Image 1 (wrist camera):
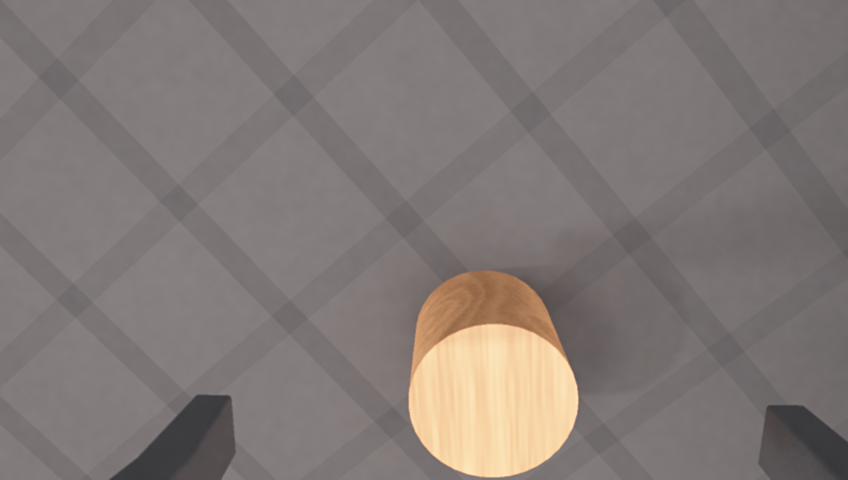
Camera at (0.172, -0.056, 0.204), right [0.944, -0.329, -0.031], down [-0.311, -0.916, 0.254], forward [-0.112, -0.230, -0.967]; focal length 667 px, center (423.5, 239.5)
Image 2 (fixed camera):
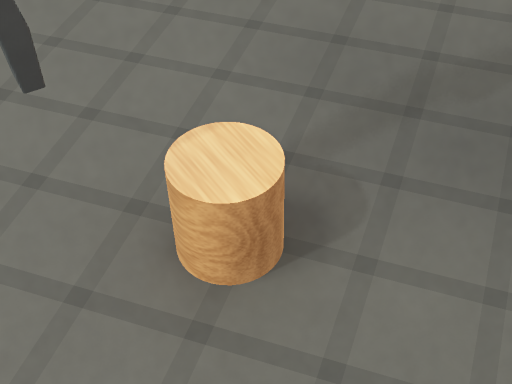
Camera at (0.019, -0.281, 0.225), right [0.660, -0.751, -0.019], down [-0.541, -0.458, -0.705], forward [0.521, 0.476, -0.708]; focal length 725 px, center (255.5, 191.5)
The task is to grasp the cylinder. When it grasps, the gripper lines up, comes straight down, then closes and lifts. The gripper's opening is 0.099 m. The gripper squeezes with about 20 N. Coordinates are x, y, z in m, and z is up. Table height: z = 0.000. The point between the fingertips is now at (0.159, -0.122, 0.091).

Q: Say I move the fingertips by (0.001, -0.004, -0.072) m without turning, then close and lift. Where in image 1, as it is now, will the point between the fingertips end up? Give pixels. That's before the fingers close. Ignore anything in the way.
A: (485, 312)

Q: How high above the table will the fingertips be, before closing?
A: 0.019 m

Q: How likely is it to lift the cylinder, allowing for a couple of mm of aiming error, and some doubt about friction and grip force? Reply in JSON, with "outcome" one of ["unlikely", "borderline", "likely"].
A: {"outcome": "borderline"}
